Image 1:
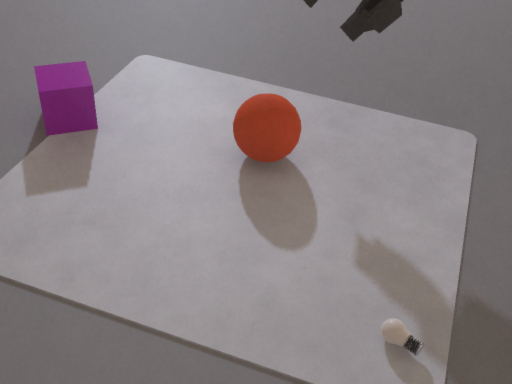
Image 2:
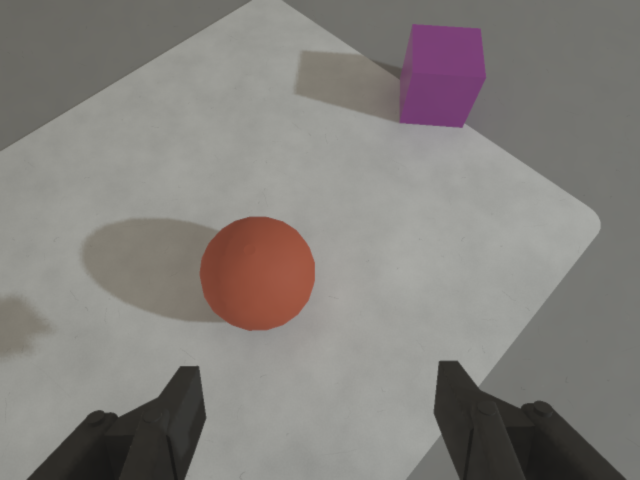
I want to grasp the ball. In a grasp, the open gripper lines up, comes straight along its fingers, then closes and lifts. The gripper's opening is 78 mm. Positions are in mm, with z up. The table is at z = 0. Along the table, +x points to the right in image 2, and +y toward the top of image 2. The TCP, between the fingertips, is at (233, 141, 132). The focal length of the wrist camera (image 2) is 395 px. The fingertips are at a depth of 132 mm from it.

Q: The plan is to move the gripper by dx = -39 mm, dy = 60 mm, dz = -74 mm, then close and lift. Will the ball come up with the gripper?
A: No

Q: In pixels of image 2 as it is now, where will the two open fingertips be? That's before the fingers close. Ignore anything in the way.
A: (182, 289) and (320, 287)
